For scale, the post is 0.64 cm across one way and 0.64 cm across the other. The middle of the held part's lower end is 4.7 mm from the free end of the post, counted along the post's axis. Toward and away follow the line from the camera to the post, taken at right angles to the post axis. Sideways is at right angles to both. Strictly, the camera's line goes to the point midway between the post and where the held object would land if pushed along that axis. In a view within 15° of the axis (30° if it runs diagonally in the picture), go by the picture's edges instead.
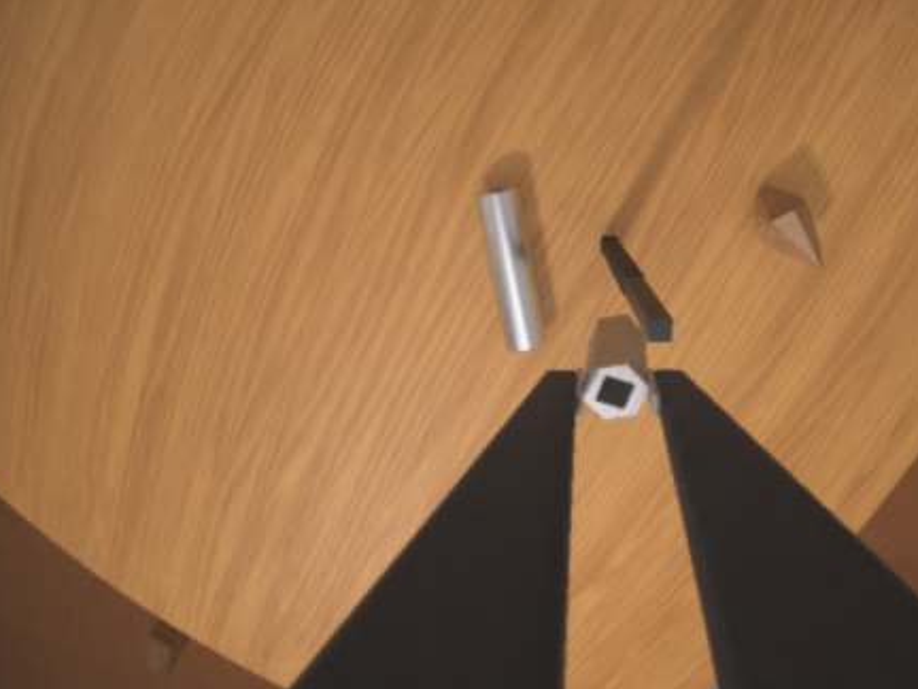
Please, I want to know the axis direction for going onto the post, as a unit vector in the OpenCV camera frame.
[-0.07, -0.25, 0.97]
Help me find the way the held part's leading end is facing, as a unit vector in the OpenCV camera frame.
[0.06, -0.38, 0.92]
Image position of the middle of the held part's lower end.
[616, 338]
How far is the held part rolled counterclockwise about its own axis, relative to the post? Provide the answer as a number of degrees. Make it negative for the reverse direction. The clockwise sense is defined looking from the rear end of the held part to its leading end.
-19
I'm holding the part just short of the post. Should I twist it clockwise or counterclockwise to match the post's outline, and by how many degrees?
Counterclockwise, 19 degrees.
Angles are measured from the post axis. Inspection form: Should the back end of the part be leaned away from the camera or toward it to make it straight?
The back end should be leaned 4° toward the camera.
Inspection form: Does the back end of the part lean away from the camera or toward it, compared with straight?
The back end leans 4° away from the camera.
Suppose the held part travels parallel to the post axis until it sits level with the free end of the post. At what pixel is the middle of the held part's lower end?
[614, 332]
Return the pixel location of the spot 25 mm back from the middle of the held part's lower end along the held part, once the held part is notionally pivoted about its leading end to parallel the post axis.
[630, 376]
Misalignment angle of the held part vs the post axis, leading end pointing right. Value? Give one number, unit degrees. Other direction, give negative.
+10
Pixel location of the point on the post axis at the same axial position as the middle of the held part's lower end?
[663, 336]
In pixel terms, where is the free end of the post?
[660, 330]
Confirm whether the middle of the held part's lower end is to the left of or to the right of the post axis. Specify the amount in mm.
Left, 11 mm
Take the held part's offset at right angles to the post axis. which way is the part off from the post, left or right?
left
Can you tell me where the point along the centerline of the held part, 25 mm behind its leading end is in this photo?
[615, 391]
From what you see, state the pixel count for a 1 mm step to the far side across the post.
3.7
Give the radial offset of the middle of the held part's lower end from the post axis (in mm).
12 mm
